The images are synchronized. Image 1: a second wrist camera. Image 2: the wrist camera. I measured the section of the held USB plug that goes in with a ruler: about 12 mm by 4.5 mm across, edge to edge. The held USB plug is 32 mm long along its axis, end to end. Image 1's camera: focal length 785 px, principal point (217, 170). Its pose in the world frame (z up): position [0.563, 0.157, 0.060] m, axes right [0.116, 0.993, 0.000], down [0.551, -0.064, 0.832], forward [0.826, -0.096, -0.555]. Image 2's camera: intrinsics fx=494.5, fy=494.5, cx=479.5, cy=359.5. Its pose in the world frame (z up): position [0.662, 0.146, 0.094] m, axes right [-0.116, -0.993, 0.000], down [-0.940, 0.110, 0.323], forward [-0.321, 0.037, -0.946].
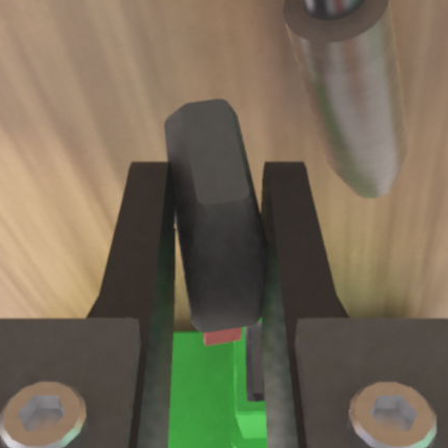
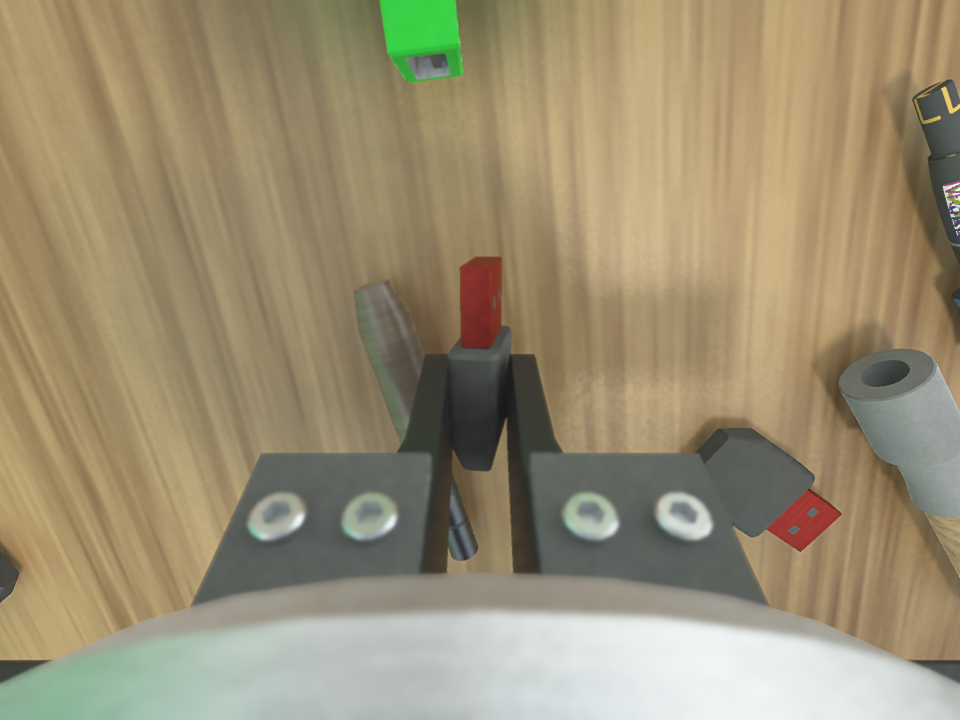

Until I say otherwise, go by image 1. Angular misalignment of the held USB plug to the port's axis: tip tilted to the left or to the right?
Left
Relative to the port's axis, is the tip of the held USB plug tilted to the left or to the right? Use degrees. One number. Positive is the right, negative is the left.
-6.4
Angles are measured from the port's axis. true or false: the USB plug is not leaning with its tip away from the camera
false
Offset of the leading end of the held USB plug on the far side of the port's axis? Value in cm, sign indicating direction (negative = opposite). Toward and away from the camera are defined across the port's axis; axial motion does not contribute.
-0.05
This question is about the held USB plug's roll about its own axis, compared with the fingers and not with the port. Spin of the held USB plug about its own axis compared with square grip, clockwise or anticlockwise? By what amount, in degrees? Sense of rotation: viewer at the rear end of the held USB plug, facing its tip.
9.9° anticlockwise
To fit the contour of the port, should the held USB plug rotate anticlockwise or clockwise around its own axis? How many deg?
9.9° clockwise
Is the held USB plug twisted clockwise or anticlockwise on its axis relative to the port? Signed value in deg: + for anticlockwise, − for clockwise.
9.9
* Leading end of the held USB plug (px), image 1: (214, 298)
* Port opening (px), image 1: (262, 360)
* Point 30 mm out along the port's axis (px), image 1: (245, 273)
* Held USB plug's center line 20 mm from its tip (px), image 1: (214, 218)
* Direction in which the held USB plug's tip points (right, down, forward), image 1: [0.00, 0.55, 0.84]
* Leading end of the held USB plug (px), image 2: (482, 260)
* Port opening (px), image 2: (429, 67)
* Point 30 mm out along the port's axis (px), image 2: (458, 286)
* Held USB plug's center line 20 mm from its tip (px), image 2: (482, 385)
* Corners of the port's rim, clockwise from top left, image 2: (404, 58), (445, 52), (450, 75), (417, 79)
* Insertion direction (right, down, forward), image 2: [-0.12, -0.94, -0.32]
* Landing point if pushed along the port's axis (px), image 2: (459, 60)
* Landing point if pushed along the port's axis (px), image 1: (235, 370)
